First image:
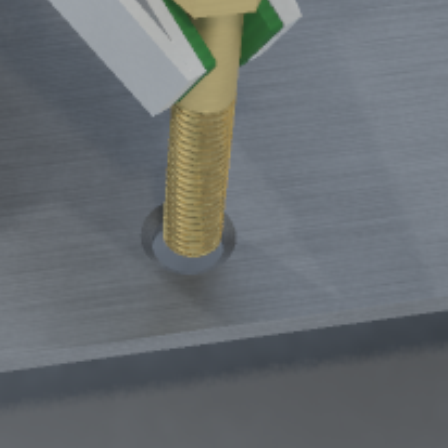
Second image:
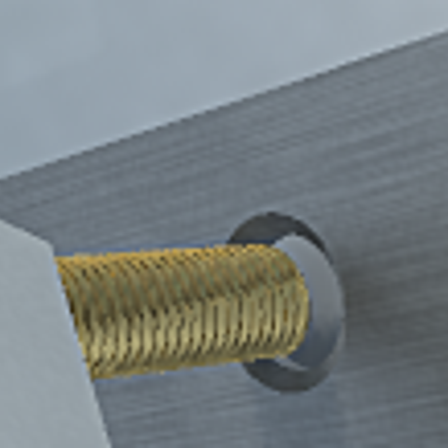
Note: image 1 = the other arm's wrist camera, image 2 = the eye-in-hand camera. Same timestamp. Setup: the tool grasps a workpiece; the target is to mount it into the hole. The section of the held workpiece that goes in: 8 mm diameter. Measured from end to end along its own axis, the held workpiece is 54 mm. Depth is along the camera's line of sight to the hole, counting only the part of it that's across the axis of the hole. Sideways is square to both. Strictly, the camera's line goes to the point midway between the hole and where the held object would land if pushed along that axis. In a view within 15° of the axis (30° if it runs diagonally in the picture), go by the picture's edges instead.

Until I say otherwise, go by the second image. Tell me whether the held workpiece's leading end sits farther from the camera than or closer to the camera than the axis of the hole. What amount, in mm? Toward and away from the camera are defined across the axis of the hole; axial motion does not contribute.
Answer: 0 mm
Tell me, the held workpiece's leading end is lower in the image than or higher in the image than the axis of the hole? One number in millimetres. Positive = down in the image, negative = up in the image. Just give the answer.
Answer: 0
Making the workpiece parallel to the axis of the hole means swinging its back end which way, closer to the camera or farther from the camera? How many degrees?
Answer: 1 degree closer
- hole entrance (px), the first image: (188, 236)
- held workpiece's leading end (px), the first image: (192, 235)
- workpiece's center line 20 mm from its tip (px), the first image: (200, 136)
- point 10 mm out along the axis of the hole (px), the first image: (190, 190)
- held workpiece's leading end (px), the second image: (271, 299)
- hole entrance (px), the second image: (279, 300)
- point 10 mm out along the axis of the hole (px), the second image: (193, 303)
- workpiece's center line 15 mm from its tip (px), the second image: (137, 311)
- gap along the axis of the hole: 0 mm
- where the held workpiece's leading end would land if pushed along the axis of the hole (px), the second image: (274, 299)
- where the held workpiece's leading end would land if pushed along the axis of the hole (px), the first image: (192, 236)
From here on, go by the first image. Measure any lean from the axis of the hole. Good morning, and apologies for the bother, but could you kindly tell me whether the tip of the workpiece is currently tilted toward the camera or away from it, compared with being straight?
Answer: Toward
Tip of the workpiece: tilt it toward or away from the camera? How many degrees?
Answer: Away, 2°
